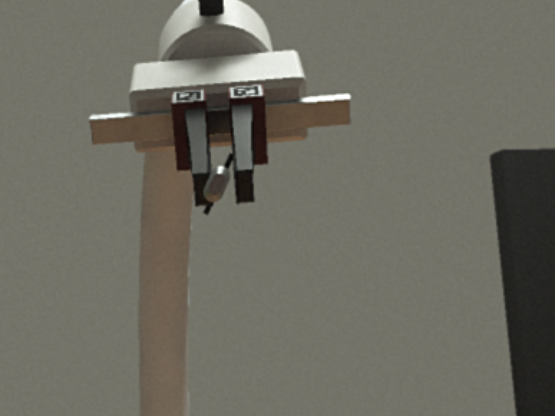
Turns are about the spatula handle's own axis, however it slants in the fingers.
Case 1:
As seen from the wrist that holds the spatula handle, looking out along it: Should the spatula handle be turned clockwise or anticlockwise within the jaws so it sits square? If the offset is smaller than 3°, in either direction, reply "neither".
Clockwise
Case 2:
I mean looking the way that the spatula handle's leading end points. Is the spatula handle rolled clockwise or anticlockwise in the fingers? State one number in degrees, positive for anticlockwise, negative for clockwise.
28
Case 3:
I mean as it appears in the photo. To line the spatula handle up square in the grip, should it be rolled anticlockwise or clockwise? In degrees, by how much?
28° anticlockwise
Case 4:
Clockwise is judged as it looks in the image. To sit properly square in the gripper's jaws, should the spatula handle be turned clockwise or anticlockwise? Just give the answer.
Anticlockwise
